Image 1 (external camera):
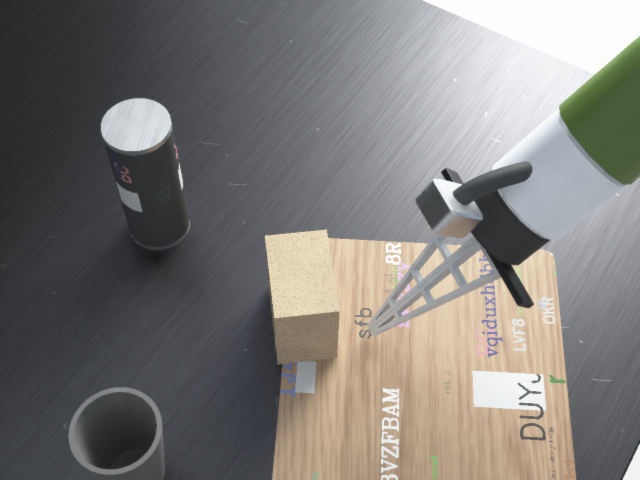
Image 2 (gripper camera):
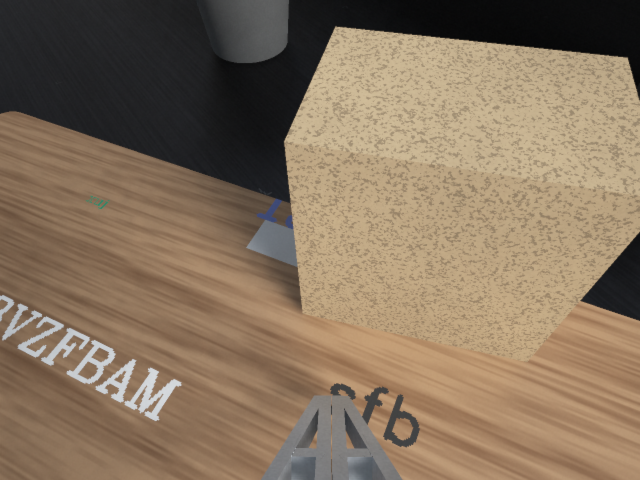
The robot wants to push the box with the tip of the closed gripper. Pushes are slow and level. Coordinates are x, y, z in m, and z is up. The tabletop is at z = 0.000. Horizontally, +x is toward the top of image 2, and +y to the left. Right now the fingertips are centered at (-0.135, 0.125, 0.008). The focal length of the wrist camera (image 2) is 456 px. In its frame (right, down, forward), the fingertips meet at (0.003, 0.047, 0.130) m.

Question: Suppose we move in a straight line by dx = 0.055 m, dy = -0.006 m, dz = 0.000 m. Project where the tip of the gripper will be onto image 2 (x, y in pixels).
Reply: (345, 247)

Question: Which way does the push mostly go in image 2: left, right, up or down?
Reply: up

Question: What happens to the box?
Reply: It slides, and turns clockwise by about 30° (seen from above).

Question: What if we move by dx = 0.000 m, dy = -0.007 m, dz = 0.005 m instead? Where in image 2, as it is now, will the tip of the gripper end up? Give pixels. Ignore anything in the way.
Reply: (357, 397)
